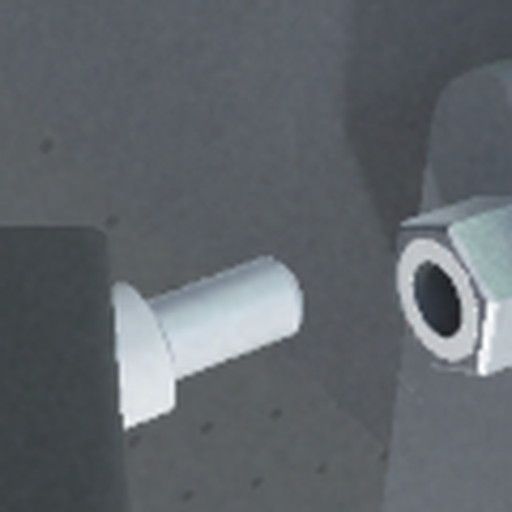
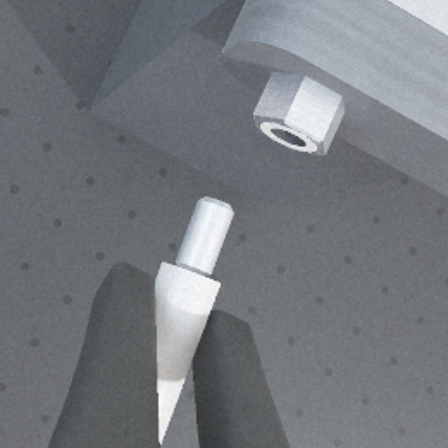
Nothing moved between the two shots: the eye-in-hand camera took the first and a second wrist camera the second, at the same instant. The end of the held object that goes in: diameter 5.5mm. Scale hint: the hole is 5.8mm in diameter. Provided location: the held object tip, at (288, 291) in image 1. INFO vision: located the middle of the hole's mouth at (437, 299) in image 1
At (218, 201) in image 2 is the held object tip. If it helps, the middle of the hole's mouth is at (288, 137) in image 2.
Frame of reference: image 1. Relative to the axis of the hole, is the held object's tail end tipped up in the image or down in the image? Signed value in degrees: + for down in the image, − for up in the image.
1

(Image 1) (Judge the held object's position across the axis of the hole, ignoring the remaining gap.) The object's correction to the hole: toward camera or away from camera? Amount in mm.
Away from camera, 3.9 mm.

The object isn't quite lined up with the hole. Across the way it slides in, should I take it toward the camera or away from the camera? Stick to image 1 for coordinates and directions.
away

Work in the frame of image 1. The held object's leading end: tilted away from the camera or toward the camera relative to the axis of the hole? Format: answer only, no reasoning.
Toward

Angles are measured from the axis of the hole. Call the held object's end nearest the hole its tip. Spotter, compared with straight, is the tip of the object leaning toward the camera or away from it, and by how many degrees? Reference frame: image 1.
Toward the camera, 6°

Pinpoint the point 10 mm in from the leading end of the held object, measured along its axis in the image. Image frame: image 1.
(156, 342)

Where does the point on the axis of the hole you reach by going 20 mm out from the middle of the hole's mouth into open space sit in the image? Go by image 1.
(200, 386)

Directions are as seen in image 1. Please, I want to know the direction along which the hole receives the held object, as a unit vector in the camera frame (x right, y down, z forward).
[0.87, -0.29, 0.39]

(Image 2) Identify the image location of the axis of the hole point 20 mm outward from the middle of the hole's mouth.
(232, 260)

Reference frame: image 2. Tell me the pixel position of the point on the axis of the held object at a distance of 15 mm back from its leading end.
(181, 299)

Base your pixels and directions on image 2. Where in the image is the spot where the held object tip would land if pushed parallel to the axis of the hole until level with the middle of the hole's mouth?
(255, 119)

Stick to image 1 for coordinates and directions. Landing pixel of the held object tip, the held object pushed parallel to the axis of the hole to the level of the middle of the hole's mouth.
(447, 235)

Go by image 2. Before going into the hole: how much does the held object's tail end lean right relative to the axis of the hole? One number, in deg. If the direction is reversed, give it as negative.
4

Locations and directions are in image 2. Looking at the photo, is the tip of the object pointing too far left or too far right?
It's pointing too far left.

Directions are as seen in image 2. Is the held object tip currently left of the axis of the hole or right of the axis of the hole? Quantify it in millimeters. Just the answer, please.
5.4 mm left

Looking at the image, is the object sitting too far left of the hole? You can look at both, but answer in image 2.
Yes

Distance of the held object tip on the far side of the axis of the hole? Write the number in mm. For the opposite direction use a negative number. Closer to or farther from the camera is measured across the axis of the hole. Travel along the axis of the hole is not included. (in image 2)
-1.6
